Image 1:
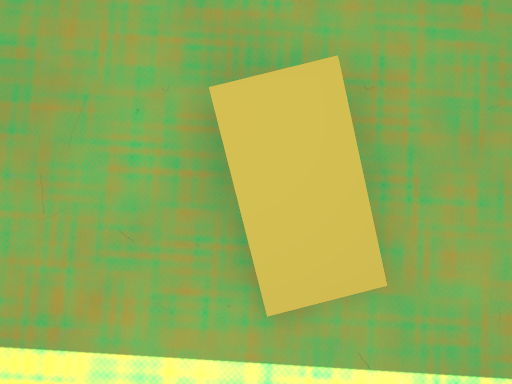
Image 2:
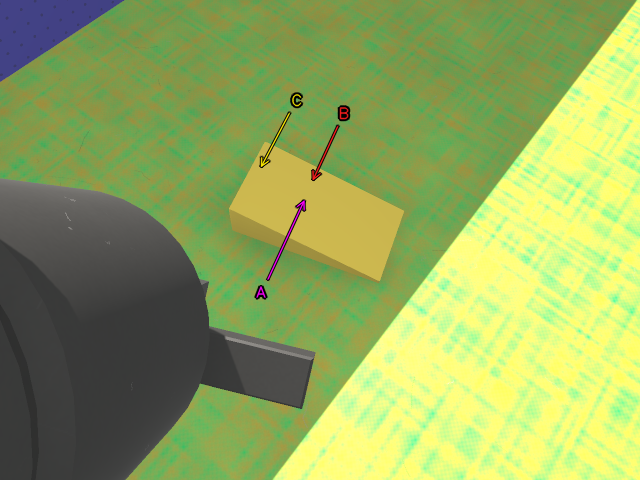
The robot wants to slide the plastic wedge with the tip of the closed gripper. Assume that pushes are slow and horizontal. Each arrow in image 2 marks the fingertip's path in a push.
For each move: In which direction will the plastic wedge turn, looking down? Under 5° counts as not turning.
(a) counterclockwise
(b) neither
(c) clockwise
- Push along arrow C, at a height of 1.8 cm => a
